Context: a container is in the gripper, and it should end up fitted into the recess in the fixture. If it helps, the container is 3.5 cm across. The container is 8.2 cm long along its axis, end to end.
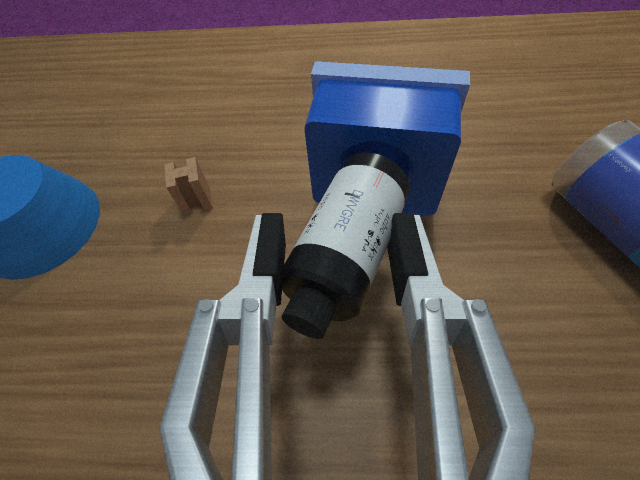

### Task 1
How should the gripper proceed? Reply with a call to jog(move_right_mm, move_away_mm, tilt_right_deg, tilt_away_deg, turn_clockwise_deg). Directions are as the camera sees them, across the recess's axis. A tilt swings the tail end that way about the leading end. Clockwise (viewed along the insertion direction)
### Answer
jog(-0.9, 9.8, 13, 3, 0)

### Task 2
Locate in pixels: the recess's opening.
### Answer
(374,170)

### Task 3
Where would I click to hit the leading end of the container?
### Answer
(375,178)

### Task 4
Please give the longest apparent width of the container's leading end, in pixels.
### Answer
64 px

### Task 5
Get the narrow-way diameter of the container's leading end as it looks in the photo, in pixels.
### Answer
44 px

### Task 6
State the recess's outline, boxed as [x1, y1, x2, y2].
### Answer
[340, 144, 410, 191]

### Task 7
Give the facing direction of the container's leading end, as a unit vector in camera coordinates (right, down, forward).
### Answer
[0.41, -0.76, 0.50]

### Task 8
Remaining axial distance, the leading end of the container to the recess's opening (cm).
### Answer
1.42 cm

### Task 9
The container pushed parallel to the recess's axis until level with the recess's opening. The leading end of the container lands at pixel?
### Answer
(378,157)

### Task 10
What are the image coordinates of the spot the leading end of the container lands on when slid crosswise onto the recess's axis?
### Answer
(371,191)

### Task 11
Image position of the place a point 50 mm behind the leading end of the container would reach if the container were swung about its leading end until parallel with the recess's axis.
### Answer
(361,270)
